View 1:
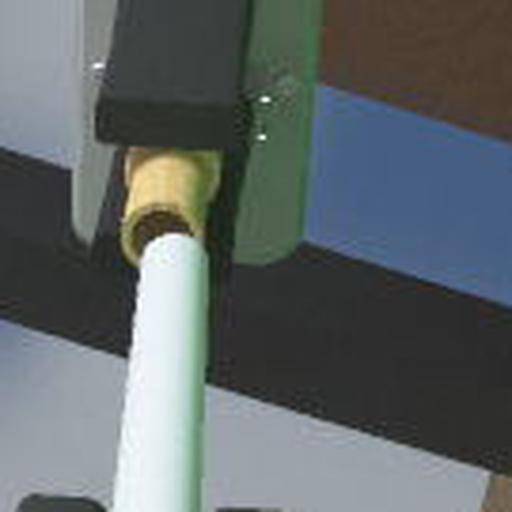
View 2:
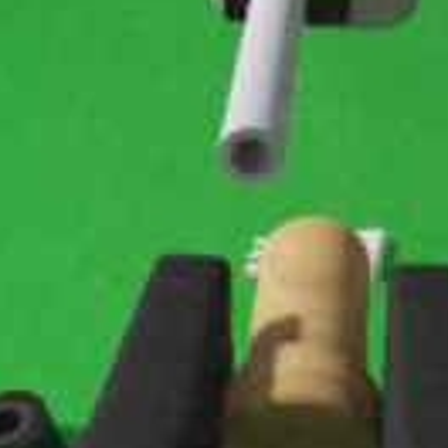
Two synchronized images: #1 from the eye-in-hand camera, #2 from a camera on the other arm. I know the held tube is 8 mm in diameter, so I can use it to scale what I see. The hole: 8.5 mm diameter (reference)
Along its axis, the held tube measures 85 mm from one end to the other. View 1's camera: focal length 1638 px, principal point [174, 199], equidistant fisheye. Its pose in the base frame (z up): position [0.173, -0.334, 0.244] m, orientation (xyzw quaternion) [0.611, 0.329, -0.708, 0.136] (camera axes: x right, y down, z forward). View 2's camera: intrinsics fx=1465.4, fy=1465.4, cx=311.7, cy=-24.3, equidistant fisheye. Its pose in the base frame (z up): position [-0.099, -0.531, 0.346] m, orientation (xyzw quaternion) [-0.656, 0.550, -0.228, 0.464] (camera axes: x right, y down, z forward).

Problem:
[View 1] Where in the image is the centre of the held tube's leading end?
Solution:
[175, 264]

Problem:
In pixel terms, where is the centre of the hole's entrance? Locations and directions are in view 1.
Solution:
[161, 238]

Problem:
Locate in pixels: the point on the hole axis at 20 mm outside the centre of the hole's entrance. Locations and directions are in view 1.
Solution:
[150, 306]

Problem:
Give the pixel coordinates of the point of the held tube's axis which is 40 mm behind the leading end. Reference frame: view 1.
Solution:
[161, 442]

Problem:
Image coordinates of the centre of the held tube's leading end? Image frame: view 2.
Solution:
[251, 156]

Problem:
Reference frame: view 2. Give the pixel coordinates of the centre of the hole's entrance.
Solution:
[316, 262]

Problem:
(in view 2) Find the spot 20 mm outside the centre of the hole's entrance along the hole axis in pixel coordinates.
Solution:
[325, 163]

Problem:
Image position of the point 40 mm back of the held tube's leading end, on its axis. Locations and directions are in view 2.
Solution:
[275, 22]

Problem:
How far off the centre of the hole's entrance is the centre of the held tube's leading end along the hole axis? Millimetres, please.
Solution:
26 mm

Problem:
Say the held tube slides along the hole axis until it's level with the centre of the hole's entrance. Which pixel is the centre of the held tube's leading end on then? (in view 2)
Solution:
[229, 282]

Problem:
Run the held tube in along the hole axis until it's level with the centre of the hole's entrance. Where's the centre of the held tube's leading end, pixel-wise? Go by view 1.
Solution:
[187, 179]

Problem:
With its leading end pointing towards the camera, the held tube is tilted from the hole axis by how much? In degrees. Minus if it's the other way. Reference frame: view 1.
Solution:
0

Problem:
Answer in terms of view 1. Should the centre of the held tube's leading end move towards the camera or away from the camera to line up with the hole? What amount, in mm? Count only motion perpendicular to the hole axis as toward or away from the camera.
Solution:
Away, 9 mm

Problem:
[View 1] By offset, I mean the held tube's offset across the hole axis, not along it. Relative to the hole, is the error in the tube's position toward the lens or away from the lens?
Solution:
Toward the lens
